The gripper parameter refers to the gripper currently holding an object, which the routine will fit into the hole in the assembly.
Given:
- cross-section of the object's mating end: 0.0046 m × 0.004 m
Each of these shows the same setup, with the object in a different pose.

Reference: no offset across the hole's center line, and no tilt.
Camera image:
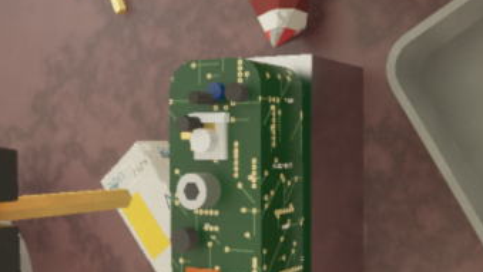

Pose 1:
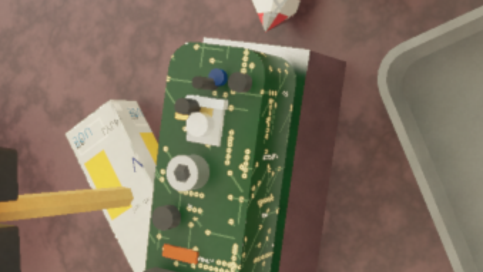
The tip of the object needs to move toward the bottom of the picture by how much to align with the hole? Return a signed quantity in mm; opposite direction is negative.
-3.5
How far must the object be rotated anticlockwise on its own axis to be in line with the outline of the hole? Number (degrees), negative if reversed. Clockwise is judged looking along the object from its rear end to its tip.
-1
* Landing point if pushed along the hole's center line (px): (183, 187)
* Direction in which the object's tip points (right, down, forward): [0.42, -0.01, 0.91]

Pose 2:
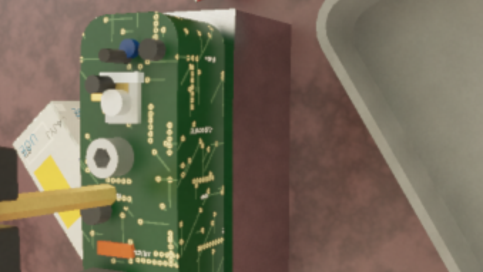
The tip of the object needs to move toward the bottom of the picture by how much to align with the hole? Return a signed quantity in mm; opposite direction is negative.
-8.1
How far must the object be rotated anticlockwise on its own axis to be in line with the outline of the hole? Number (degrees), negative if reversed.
16
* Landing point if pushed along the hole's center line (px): (115, 193)
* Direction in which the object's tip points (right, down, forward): [0.30, -0.01, 0.95]

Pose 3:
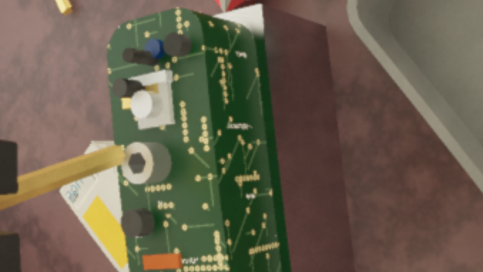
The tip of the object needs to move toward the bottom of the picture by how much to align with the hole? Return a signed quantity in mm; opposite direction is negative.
2.0
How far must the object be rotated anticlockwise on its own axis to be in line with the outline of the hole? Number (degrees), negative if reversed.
14
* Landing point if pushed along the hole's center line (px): (119, 154)
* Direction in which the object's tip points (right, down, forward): [0.36, -0.20, 0.91]

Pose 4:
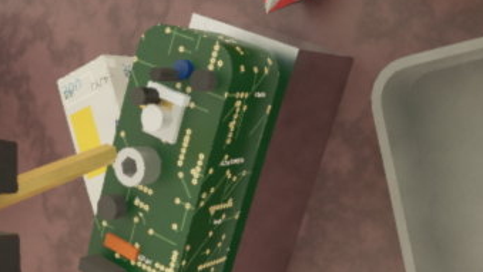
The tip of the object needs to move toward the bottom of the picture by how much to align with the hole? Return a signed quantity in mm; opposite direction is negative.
3.5
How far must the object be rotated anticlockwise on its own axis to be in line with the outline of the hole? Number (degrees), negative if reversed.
2
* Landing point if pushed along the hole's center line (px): (133, 151)
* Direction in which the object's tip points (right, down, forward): [0.31, -0.20, 0.93]

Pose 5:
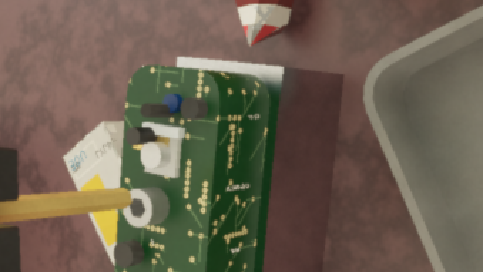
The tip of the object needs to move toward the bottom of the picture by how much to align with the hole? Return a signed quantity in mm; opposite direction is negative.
2.7
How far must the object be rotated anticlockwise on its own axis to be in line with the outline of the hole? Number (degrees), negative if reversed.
10
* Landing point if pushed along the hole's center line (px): (150, 194)
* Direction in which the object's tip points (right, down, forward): [0.40, 0.00, 0.91]

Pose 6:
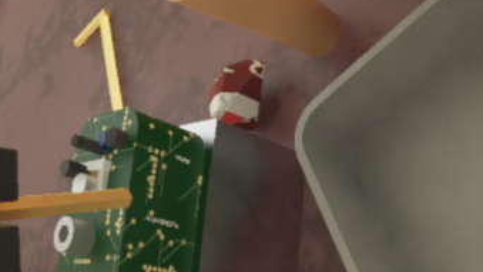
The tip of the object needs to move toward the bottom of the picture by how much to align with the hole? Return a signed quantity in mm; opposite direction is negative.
11.6
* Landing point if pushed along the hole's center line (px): (129, 199)
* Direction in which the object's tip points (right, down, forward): [0.40, 0.00, 0.91]

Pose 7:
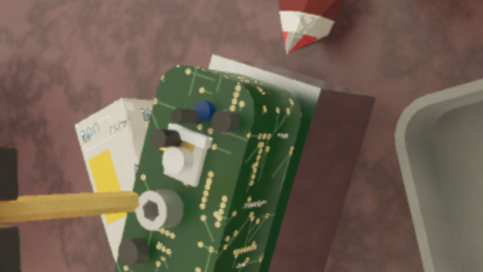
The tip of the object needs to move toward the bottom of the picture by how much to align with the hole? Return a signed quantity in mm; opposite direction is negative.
2.5
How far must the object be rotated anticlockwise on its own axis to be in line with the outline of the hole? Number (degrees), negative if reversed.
4
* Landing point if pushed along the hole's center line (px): (155, 198)
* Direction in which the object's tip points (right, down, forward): [0.46, 0.01, 0.89]
